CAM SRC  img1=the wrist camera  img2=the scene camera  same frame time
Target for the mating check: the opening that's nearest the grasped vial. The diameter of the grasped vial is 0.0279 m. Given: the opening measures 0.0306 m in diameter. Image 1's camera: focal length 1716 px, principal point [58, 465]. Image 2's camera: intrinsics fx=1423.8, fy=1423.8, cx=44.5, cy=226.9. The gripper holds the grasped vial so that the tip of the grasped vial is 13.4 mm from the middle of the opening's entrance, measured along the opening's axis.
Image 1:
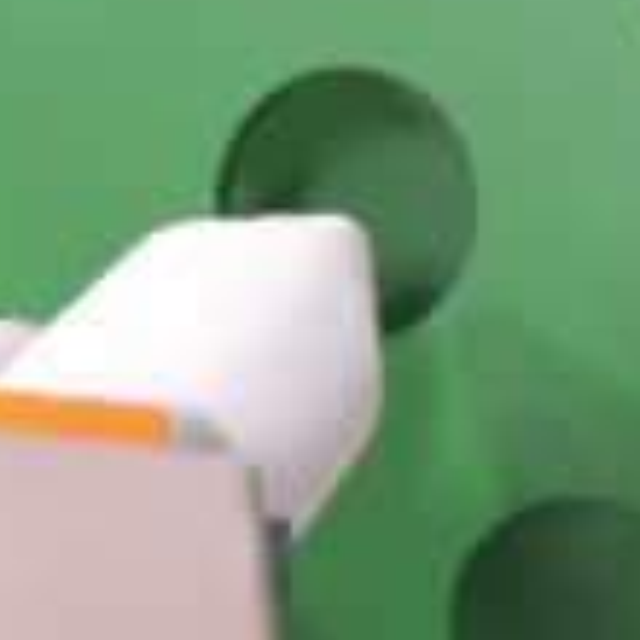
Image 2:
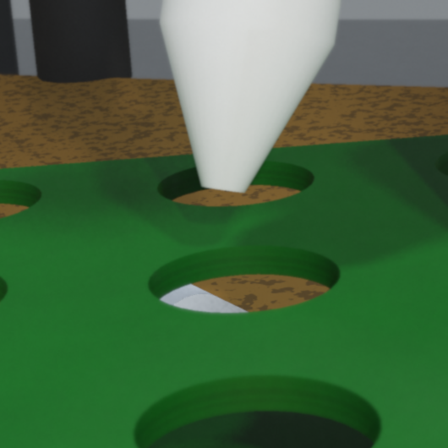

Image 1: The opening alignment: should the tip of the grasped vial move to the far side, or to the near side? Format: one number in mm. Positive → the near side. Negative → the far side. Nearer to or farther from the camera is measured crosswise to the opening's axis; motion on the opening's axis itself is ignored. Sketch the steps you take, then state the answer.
Image 1: tip at [338, 247], opening at [341, 208]
Image 2: tip at [223, 189], opening at [243, 277]
Let g be the gap along the axis, d the offset away from image 1's camera, and s the offset downward in image 1
s ≈ 3.9 mm
In image 1 it looks 1.0 mm out along the axis: 0.34 g + 0.94 d - 0.03 s = 1.0
In image 2 it looks 14.2 mm out along the axis: 0.94 g - 0.11 d + 0.33 s = 14.2
Solving: g = 13.3 mm, d = -3.6 mm
So: -3.6

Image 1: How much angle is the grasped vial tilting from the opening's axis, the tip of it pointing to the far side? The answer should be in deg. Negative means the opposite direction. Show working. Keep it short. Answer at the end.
Tip at [338, 247]
30 mm back along its center line: [215, 386]
If it were straight, that would be at [220, 277]
The difference has a component of 36.6 px to the far side
At about 10.23 px/mm, that's 36.6 / 10.23 = 3.6 mm
Its tail end leans asin(3.6 / 30) = 7° that way, so its tip points to the near side
So: -7

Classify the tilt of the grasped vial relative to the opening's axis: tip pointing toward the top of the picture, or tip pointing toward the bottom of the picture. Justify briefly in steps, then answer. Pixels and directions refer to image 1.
Tip at [338, 247]
30 mm back along its center line: [215, 386]
If it were straight, that would be at [220, 277]
The difference has a component of 106.4 px toward the bottom of the picture
At about 11.22 px/mm, that's 106.4 / 11.22 = 9.5 mm
Its tail end leans asin(9.5 / 30) = 18° that way, so its tip points toward the top of the picture
So: Up
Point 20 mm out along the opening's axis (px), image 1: [273, 222]
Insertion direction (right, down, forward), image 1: [0.48, -0.20, 0.85]
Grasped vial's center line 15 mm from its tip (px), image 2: [237, 96]
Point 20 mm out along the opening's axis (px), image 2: [234, 156]
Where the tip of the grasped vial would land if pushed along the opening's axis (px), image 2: [228, 267]
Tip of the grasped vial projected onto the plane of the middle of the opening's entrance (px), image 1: [379, 236]

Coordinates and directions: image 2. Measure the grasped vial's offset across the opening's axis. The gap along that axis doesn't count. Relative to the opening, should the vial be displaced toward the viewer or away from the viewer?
Toward the viewer
